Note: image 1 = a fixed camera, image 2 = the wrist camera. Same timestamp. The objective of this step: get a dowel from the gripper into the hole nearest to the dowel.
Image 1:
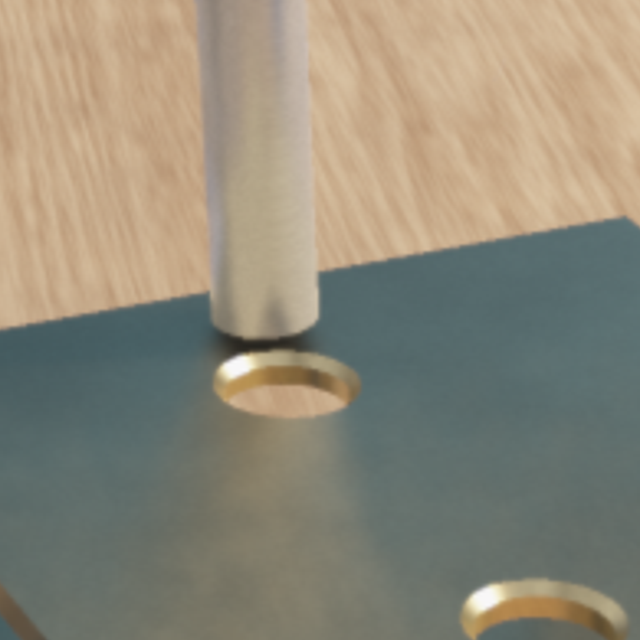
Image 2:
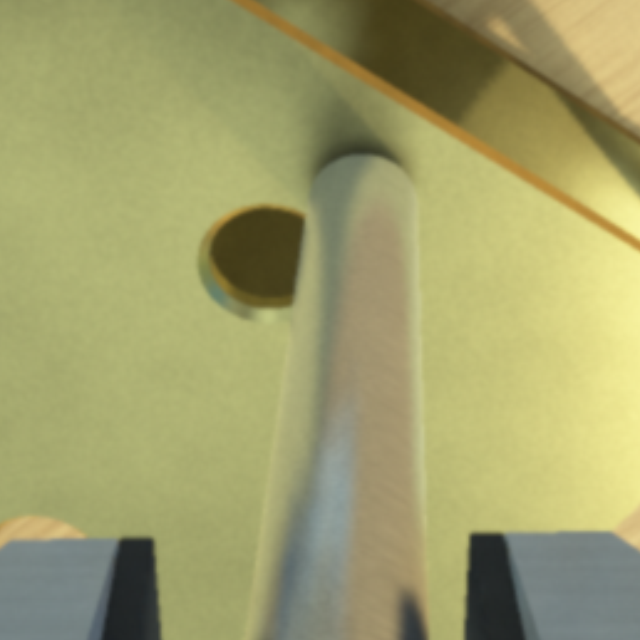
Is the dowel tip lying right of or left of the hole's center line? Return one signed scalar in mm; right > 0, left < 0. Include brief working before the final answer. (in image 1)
Tip at (265, 315), hole at (287, 383)
Gap along the axis ≈ 1.7 mm
Pushed straight in, it lands at (264, 328)
Its miss has a component of 24.0 px left
Scale that way ≈ 8.81 px/mm
Offset = 24.0 / 8.81 = 2.7 mm
Answer: -2.7
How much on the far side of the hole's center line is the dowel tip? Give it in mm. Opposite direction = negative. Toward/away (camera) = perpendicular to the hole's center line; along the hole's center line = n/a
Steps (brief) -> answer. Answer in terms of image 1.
Image 1: tip at (265, 315), hole at (287, 383)
Image 2: tip at (362, 204), hole at (268, 265)
Let g be the gap along the axis, d the offset away from image 1's camera, and s the offset to the right in image 1
s ≈ -2.7 mm
In image 1 it looks 7.8 mm out along the axis: 0.9 g + 0.44 d = 7.8
In image 2 it looks 9.9 mm across the axis (right is positive): 0.81 d + 0.59 s = 9.9
Solving: g = 1.7 mm, d = 14.2 mm
Answer: 14.2
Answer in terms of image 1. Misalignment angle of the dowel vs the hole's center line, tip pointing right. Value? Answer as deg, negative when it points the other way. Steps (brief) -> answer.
Tip at (265, 315)
30 mm back along its center line: (253, 72)
If it were straight, that would be at (271, 72)
The difference has a component of 18.0 px left
At about 9.0 px/mm, that's 18.0 / 9.0 = 2.0 mm
Its back end leans asin(2.0 / 30) = 4° that way, so its tip points right
Answer: 4
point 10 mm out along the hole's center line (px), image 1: (289, 302)
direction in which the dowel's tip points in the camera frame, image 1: [0.04, 0.89, 0.46]
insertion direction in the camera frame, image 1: [-0.02, 0.89, 0.46]
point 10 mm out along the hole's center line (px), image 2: (262, 314)
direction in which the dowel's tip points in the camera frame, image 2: [0.06, -0.41, 0.91]
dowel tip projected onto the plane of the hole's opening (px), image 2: (362, 196)
